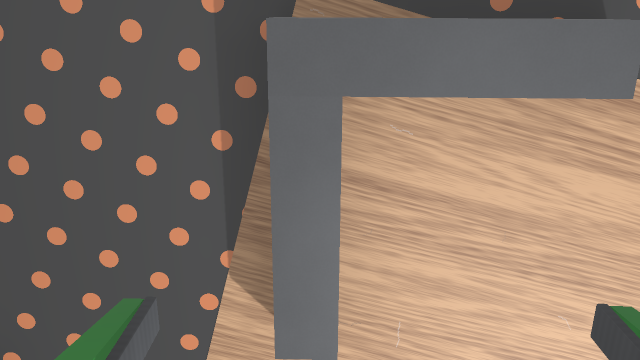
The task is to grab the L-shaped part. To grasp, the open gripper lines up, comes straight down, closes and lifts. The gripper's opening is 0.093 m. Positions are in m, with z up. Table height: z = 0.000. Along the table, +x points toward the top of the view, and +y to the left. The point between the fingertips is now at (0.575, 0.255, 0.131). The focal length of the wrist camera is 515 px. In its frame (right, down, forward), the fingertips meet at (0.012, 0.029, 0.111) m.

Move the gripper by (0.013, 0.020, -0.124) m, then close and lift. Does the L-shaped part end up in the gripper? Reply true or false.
true
